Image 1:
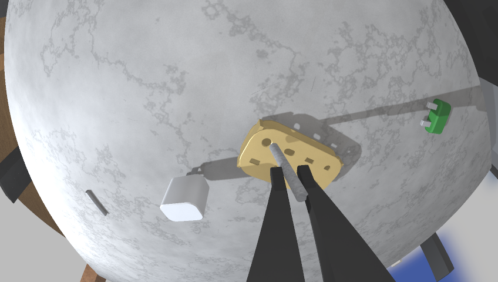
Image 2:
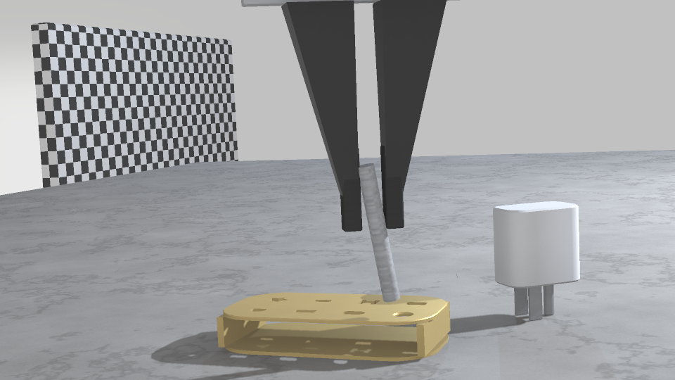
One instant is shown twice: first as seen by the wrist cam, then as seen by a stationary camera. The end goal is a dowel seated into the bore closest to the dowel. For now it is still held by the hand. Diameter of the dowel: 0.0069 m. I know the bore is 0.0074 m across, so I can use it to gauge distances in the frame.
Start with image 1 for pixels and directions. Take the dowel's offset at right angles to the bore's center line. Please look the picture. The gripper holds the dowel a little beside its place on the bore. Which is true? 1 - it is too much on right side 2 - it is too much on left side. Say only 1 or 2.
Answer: 1

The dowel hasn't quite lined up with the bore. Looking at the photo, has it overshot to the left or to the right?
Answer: It has overshot to the right.

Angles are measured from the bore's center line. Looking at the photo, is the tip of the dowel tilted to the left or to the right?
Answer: To the left.

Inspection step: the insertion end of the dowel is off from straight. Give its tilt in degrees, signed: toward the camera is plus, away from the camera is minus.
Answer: -3°

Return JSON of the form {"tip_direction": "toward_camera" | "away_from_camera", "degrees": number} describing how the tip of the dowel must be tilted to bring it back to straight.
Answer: {"tip_direction": "toward_camera", "degrees": 3}

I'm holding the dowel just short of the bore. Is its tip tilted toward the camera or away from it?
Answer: Away from the camera.
